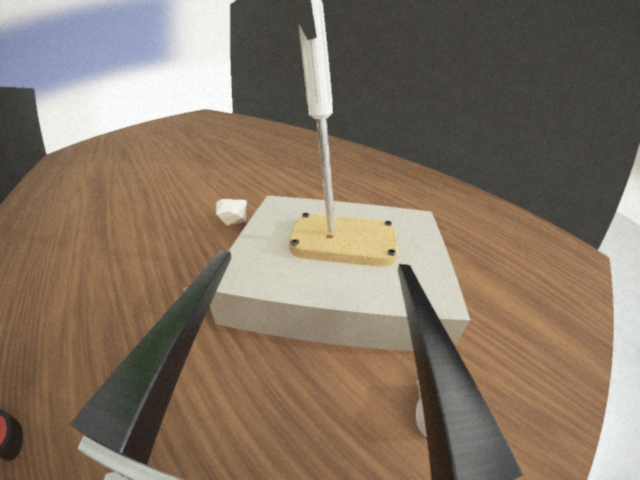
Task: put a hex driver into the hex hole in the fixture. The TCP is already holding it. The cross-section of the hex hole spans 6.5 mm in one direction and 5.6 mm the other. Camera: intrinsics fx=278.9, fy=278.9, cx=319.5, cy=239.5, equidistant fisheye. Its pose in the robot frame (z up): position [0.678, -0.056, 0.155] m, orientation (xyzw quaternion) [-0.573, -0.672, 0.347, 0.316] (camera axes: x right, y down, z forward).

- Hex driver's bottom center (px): [331, 231]
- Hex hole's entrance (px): [329, 236]
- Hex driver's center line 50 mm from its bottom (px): [325, 166]
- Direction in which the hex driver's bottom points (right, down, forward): [0.09, 0.83, 0.54]
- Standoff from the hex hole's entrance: 2 mm
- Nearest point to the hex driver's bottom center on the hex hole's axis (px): [329, 233]
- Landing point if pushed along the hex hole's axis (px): [331, 233]
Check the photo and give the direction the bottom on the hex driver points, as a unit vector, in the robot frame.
[0.00, 0.12, -0.99]
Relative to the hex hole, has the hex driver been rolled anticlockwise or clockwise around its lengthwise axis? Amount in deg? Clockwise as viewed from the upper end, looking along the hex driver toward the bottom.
Hard to tell from this view: somewhere between 13° clockwise and 39° anticlockwise. I'd look again from closer, or from another side.
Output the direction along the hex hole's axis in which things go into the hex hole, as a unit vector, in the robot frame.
[0.00, 0.00, -1.00]
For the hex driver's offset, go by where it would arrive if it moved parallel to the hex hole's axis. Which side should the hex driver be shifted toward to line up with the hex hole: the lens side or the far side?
the lens side
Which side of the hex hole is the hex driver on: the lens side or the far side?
the far side
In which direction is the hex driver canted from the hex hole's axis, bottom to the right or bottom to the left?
Right
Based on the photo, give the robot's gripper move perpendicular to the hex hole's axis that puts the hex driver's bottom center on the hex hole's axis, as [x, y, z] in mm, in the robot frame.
[3.8, -1.3, 0.0]
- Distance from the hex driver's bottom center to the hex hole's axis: 4 mm
